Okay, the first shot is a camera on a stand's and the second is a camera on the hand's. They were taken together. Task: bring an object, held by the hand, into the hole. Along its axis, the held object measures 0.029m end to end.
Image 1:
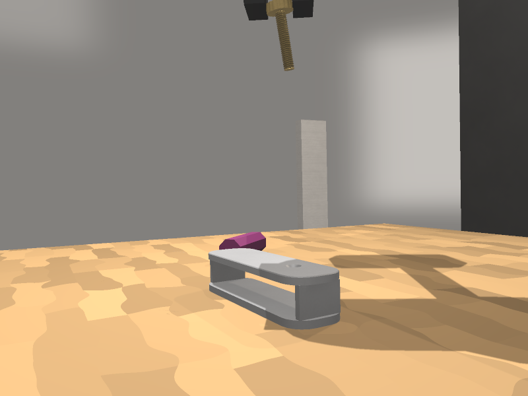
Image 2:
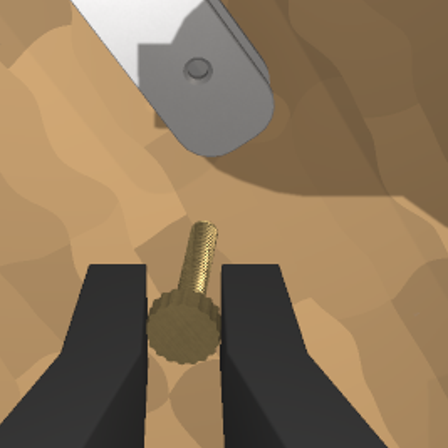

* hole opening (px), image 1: (293, 265)
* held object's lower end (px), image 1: (289, 69)
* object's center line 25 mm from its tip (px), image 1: (280, 12)
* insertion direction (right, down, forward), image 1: [0.02, 1.00, 0.02]
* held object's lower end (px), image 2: (204, 231)
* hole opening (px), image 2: (198, 71)
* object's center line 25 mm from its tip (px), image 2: (185, 317)
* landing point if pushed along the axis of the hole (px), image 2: (198, 67)
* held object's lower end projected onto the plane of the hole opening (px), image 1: (293, 265)
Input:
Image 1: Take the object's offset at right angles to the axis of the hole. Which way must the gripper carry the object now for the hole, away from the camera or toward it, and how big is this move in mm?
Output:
Toward the camera, 1 mm.
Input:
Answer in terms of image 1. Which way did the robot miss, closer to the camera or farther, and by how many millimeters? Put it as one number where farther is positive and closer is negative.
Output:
+1 mm
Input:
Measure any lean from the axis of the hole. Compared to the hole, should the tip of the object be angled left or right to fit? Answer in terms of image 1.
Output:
Left.
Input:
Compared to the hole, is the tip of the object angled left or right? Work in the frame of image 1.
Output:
Right.
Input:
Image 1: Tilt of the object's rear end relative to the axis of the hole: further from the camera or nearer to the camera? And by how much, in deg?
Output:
nearer, 6 deg
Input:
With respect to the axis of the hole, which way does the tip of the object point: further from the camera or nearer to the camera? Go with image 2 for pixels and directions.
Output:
nearer
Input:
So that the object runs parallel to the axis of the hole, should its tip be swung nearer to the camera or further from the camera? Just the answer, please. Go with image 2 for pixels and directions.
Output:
further
